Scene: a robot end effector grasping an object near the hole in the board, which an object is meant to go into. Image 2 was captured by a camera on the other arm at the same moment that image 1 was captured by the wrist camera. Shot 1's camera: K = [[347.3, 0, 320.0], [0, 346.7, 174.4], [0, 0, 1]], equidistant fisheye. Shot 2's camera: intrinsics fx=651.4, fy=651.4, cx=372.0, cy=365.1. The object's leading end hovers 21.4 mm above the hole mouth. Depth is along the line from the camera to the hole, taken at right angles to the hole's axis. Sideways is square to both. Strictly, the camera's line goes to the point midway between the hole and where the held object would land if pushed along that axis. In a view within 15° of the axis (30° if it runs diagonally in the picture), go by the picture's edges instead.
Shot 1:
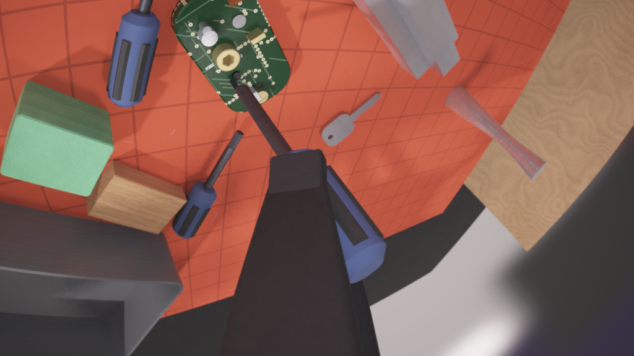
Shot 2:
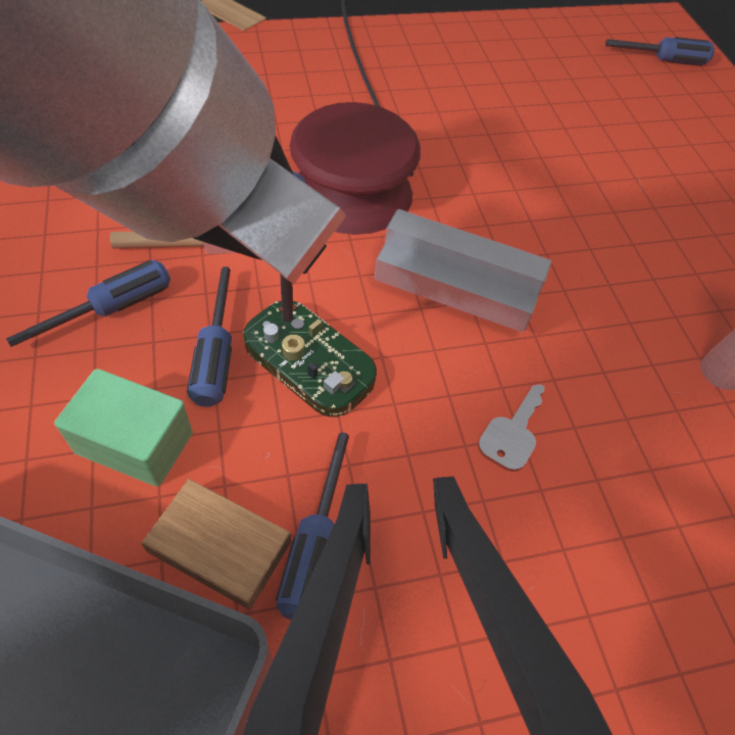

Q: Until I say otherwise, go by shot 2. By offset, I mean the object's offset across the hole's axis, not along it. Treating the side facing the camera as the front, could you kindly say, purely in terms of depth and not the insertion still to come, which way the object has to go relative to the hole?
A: Toward the back
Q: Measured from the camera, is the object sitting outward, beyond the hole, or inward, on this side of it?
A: Inward
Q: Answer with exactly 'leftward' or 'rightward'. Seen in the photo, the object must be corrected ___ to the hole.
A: rightward
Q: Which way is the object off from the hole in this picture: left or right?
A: left
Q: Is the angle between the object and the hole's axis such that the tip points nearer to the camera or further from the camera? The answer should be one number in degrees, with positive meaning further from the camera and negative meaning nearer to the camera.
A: 2
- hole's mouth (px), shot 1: (228, 60)
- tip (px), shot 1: (241, 88)
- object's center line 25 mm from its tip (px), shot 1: (268, 128)
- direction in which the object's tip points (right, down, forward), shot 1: [-0.51, -0.70, 0.51]
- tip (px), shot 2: (287, 318)
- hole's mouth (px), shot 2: (293, 343)
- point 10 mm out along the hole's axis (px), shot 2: (292, 330)
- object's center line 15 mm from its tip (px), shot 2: (287, 298)
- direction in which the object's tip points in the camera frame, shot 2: [-0.09, 0.52, 0.85]
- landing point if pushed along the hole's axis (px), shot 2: (289, 346)
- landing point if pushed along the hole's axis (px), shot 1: (223, 64)
